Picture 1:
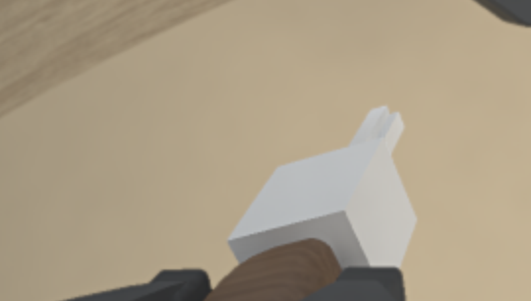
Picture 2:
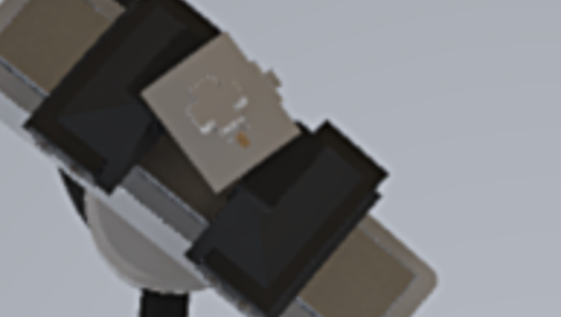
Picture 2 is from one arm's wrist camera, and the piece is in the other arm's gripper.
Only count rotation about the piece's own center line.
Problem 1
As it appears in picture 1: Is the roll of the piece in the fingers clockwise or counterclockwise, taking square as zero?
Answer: Counterclockwise
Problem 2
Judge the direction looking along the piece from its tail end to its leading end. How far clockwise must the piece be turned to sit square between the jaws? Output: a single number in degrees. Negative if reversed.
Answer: 13
